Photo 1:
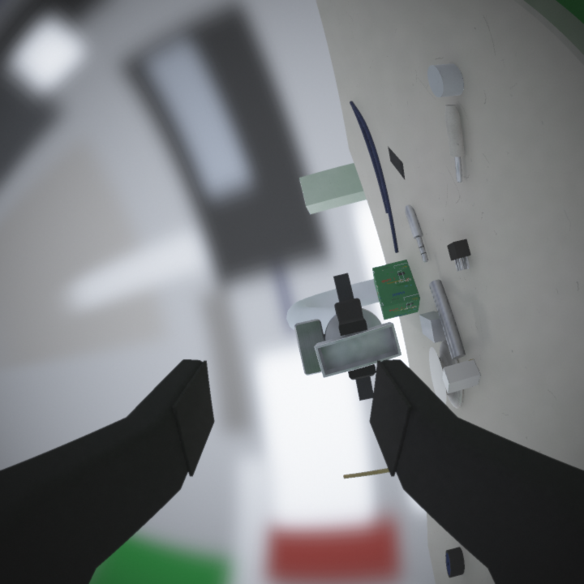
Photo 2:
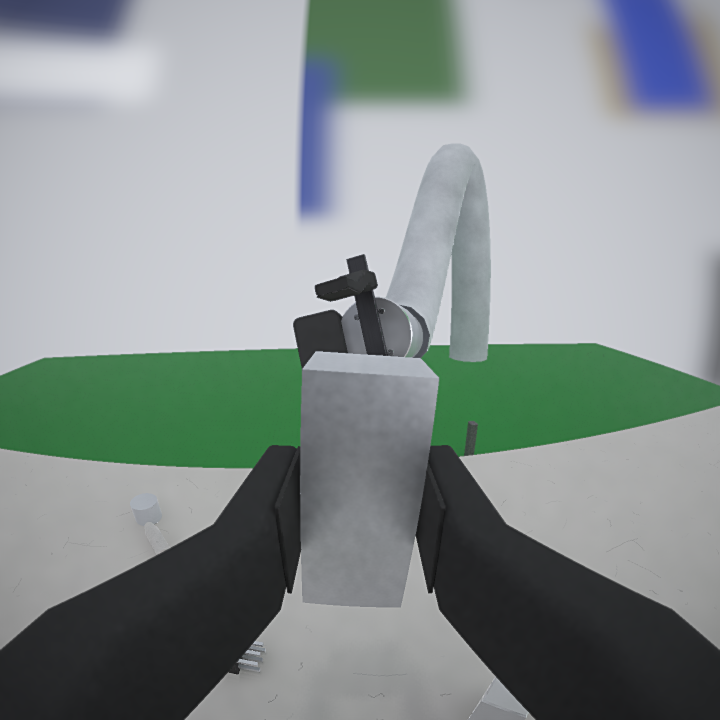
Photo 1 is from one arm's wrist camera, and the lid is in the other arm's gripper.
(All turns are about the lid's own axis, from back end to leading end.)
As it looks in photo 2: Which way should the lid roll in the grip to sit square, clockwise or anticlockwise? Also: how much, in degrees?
anticlockwise, 4°

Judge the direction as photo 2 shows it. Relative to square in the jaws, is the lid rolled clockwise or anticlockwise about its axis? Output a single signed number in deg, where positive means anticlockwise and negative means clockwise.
-4

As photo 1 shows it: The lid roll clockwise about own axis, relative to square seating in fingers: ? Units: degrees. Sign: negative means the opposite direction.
-4
